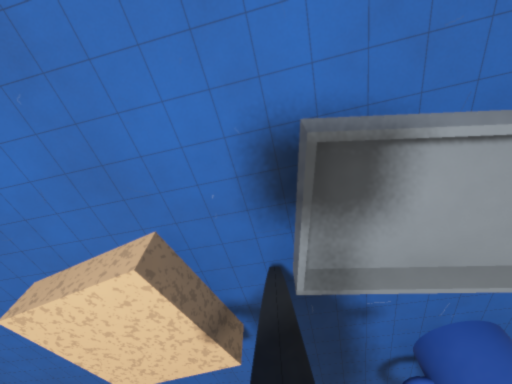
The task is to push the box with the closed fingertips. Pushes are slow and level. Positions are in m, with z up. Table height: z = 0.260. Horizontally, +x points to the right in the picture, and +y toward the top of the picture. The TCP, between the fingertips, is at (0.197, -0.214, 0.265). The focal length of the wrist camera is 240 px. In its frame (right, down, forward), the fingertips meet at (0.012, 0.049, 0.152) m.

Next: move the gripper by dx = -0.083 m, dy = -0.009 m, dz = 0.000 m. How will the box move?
It slides, and turns counterclockwise by about 20° (seen from above).

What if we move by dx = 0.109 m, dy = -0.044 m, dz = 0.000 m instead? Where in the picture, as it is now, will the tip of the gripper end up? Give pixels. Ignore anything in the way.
(421, 312)
